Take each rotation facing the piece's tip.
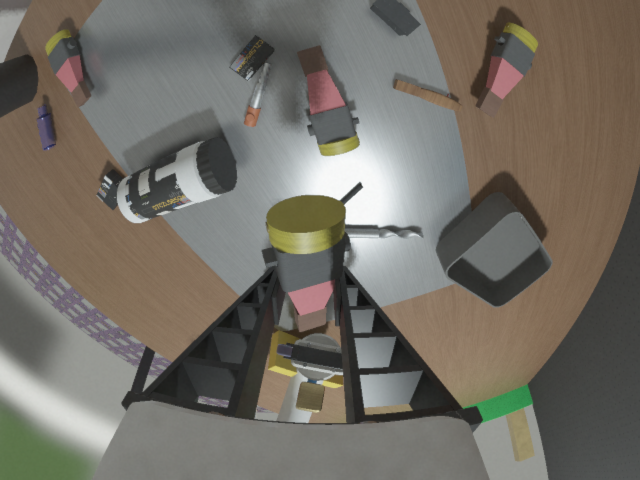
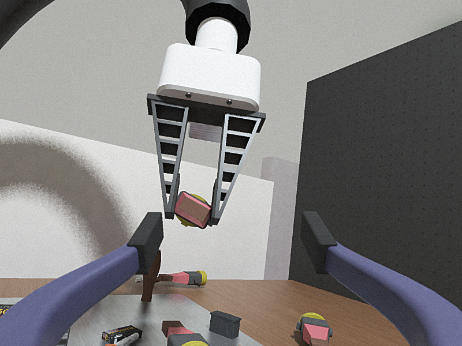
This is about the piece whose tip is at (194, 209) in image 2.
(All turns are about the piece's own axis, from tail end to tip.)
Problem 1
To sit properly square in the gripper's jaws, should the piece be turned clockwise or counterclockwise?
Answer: counterclockwise
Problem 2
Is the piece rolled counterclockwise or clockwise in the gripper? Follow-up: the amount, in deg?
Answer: clockwise, 22°
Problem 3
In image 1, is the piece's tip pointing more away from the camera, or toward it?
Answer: away
